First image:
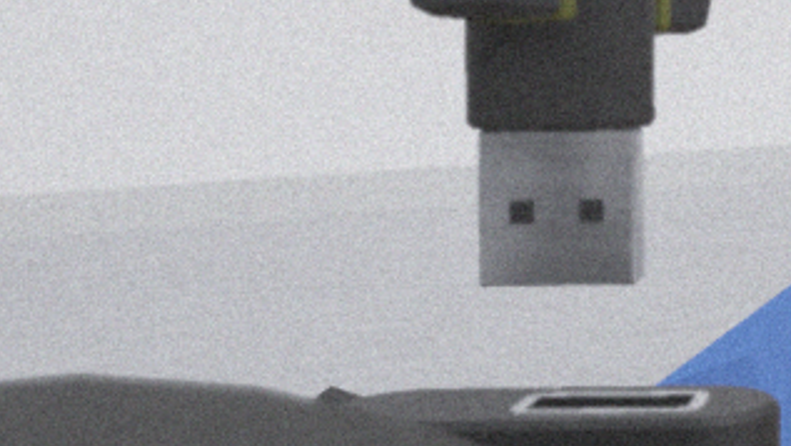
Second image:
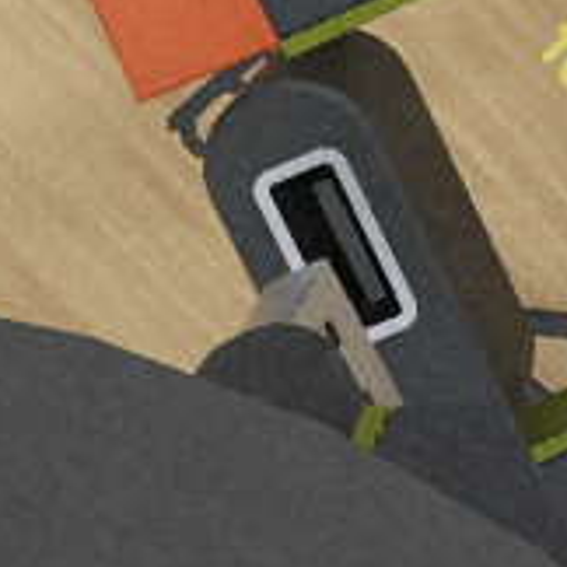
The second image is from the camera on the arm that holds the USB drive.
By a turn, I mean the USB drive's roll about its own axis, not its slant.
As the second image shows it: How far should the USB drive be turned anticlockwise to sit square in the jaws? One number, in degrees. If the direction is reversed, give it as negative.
-22.8

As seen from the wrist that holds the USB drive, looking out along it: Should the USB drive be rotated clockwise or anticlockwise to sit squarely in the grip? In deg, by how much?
22.8° clockwise
